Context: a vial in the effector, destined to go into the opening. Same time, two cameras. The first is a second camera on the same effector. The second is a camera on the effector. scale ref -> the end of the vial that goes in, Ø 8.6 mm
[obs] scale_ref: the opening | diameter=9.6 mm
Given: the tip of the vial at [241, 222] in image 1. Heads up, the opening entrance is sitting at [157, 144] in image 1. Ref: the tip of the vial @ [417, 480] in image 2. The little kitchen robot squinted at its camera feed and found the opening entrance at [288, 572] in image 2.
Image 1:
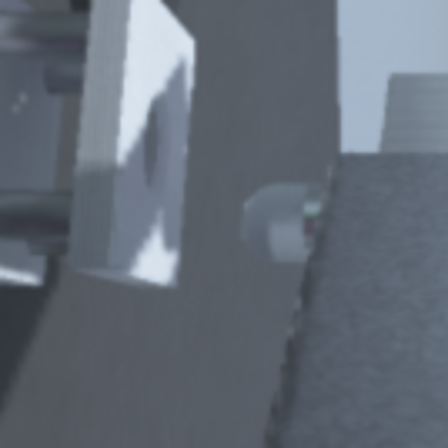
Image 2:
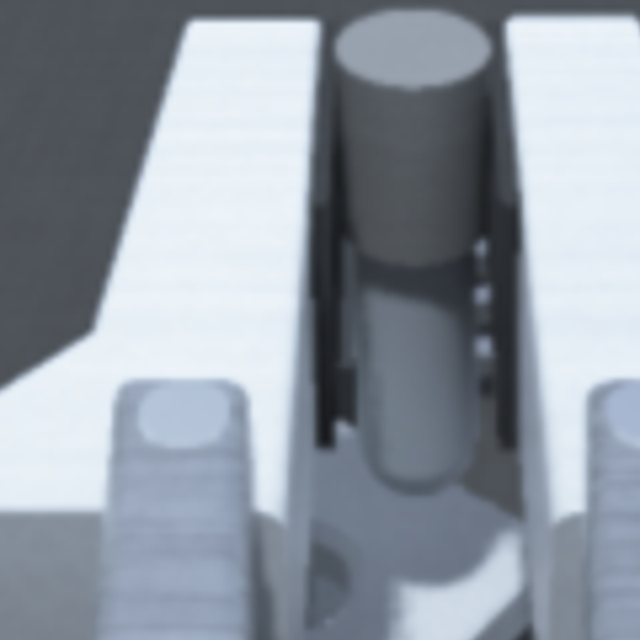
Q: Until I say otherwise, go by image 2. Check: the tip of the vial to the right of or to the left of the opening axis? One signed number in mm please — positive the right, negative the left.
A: 10
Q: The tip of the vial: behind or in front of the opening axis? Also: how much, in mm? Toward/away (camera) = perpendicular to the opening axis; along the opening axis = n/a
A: 0 mm
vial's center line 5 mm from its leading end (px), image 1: [286, 223]
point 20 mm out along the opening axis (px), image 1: [341, 146]
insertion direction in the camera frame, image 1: [-1.00, -0.01, 0.04]
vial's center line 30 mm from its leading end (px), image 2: [413, 126]
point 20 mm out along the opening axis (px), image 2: [279, 352]
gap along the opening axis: 9 mm
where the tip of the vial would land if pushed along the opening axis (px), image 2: [418, 574]
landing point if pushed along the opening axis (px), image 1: [163, 221]
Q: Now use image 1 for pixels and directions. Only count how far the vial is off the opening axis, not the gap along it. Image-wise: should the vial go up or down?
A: Up
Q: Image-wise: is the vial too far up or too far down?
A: Too far down
